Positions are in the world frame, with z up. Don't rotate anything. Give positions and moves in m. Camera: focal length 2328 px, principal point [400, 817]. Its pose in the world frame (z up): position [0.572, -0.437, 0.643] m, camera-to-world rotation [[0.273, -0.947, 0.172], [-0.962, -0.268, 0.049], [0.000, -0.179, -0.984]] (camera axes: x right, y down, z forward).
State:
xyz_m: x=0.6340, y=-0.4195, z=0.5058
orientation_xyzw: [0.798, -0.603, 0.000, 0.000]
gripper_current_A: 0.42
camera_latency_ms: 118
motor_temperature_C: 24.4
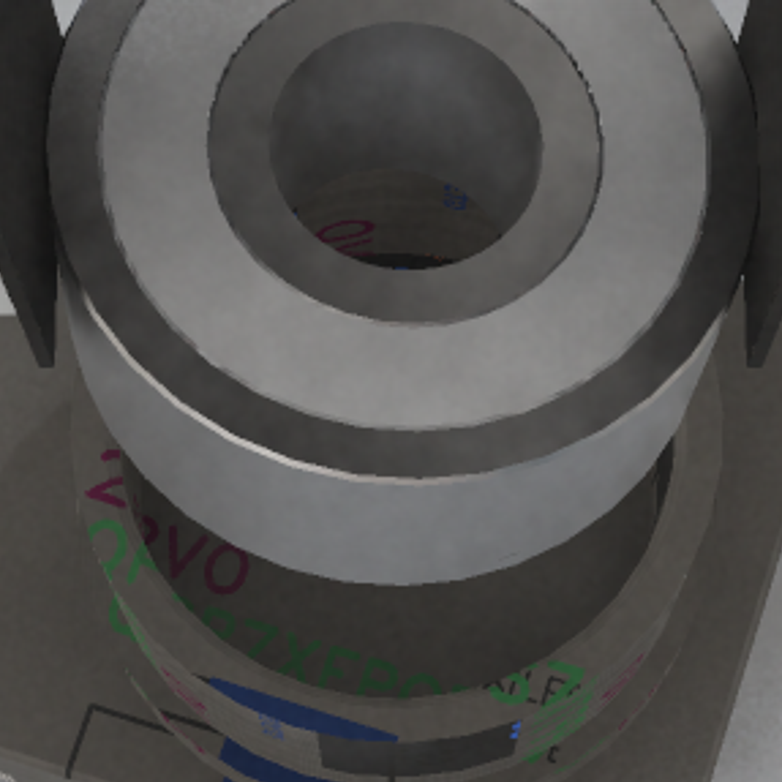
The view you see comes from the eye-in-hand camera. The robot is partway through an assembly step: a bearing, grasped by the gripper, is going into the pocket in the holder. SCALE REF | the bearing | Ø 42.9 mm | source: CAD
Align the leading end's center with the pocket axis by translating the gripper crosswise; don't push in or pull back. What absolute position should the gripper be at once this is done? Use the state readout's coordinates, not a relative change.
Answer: x=0.6341, y=-0.4198, z=0.5058
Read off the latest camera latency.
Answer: 118 ms
